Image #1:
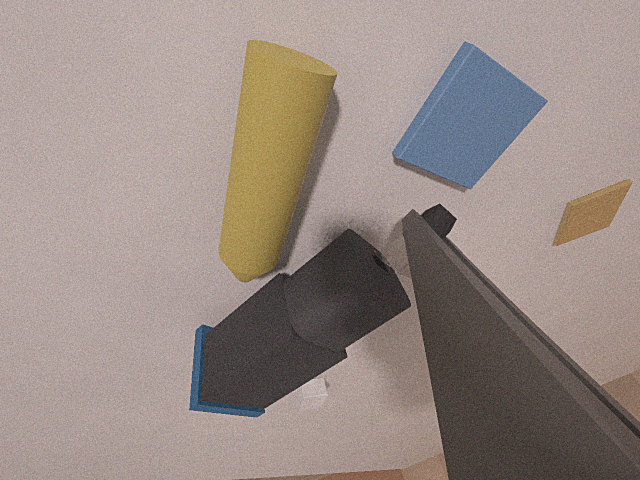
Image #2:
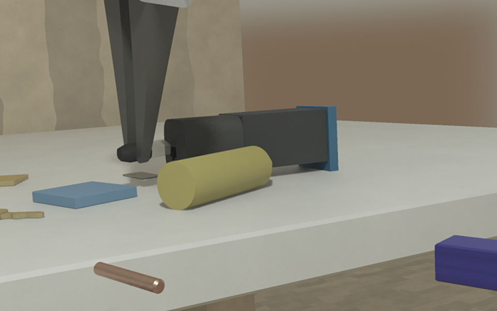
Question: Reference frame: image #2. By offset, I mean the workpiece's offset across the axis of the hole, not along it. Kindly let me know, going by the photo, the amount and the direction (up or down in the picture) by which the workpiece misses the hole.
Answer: Up, 4.4 mm
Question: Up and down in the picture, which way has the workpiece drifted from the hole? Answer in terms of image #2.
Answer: Up
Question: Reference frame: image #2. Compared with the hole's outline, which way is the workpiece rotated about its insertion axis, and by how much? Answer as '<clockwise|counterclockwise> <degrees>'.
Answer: clockwise 18.7
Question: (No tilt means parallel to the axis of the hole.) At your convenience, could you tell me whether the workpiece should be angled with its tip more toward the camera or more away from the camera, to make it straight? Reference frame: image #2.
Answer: Toward
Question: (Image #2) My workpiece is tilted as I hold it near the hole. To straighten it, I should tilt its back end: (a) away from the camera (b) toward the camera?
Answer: a
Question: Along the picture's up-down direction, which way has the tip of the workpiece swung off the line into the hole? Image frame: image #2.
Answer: Upward
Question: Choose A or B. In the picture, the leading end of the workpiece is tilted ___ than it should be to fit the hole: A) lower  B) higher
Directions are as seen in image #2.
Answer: B
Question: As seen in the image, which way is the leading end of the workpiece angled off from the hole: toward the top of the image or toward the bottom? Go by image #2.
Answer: top
